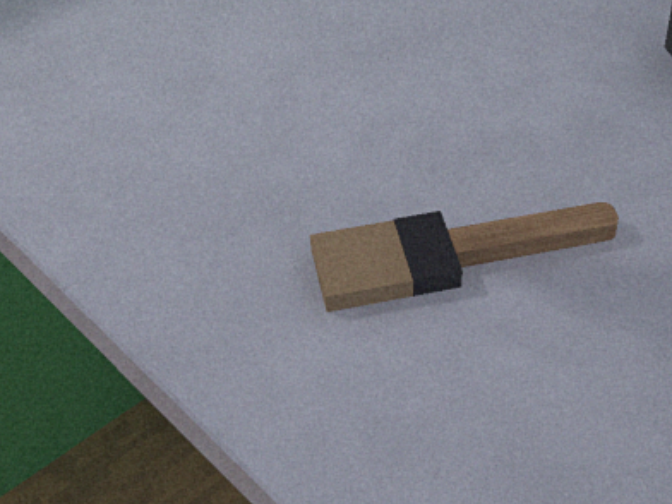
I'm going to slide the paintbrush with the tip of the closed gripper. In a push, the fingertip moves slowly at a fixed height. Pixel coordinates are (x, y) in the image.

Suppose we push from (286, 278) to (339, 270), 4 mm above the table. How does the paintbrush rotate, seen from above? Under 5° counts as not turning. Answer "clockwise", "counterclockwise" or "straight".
straight
